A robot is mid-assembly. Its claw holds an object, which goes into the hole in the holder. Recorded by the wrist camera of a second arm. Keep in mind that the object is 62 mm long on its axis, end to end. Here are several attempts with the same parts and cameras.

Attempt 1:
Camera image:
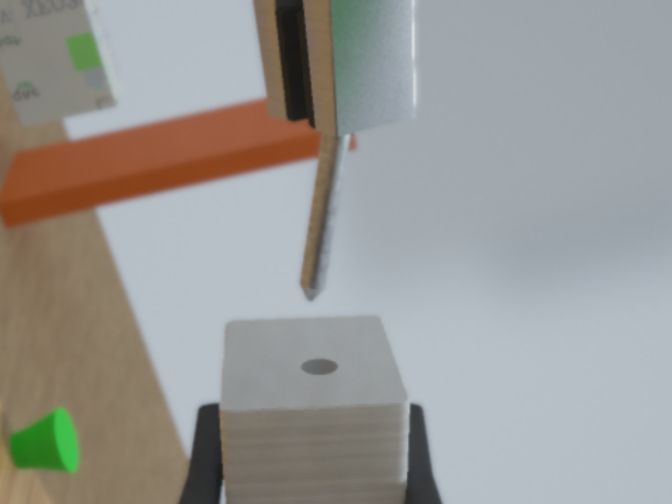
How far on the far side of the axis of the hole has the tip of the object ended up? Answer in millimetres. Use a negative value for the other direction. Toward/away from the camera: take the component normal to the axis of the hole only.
3.2
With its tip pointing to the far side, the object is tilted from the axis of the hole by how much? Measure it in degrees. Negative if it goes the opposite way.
-5
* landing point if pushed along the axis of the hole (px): x=310, y=358
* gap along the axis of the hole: 10.4 mm

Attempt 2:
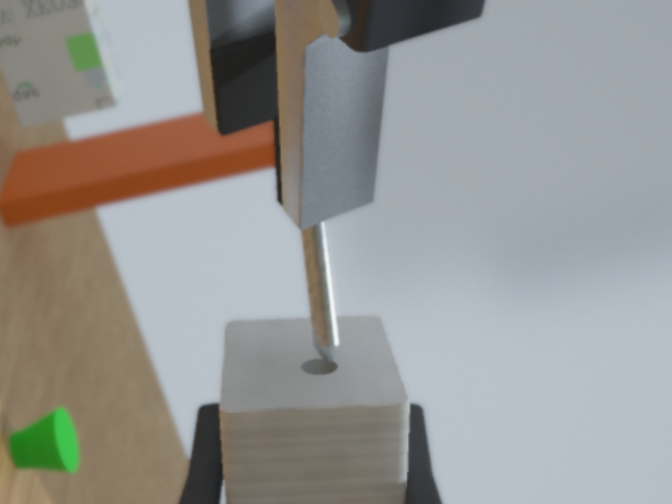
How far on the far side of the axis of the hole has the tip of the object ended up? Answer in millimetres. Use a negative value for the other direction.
1.0
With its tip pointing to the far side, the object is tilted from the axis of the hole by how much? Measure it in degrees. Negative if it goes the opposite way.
-24
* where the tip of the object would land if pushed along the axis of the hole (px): x=328, y=363
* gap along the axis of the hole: 0.4 mm

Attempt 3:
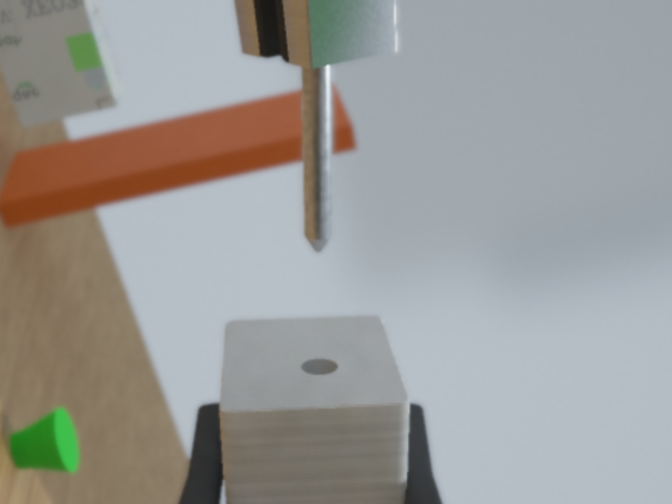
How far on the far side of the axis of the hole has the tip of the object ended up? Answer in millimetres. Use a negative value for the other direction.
0.0
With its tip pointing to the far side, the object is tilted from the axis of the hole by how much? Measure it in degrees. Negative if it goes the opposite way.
0
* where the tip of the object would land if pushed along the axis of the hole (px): x=319, y=366
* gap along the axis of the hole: 19.9 mm

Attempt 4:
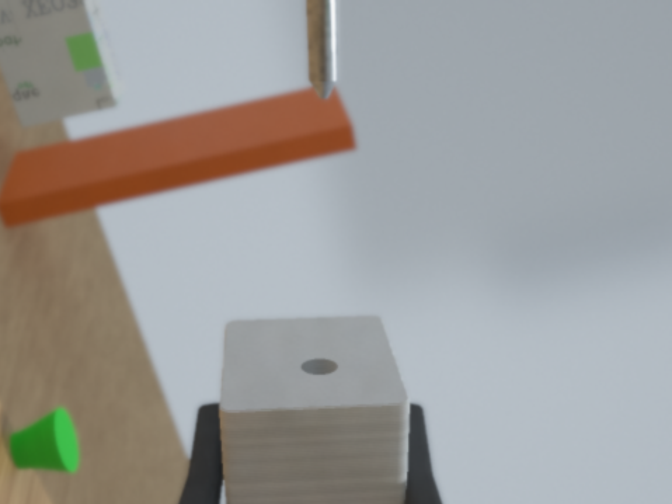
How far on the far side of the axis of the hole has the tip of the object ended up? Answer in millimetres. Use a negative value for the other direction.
1.5
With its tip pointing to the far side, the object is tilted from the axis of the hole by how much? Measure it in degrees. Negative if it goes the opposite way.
-2
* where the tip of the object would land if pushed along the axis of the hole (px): x=325, y=362
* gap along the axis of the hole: 43.1 mm
